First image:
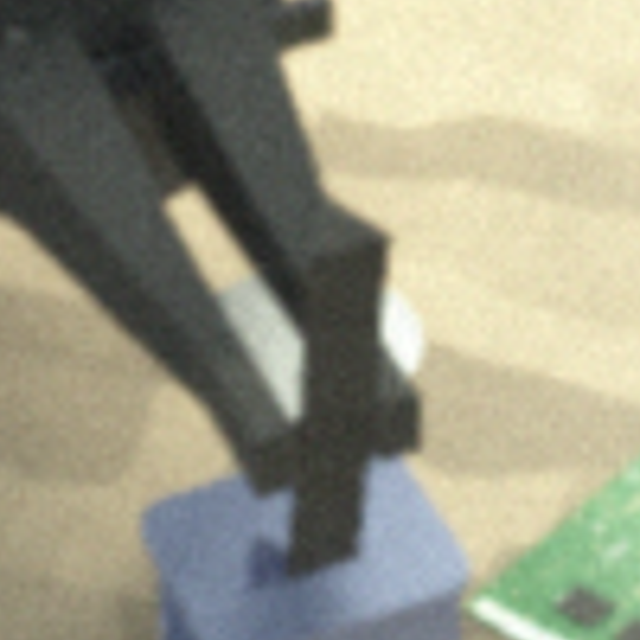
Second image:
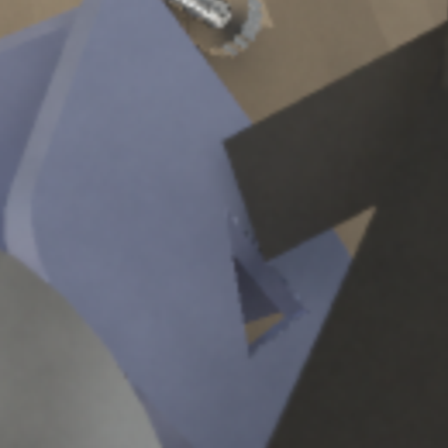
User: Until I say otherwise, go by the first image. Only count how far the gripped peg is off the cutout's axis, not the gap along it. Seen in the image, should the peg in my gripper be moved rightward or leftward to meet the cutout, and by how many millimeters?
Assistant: Leftward, 7.3 mm
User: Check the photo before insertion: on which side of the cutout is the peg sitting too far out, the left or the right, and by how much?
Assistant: The right, 7.3 mm
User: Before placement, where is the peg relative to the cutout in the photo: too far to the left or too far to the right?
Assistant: It's too far to the right.
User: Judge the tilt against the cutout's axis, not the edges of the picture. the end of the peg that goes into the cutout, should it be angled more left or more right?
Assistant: right
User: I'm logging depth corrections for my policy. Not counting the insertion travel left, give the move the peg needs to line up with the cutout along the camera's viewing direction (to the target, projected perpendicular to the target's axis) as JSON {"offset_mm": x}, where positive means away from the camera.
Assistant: {"offset_mm": 1.4}
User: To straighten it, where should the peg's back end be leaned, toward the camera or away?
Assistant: It should be leaned away from the camera.
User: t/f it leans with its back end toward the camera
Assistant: true
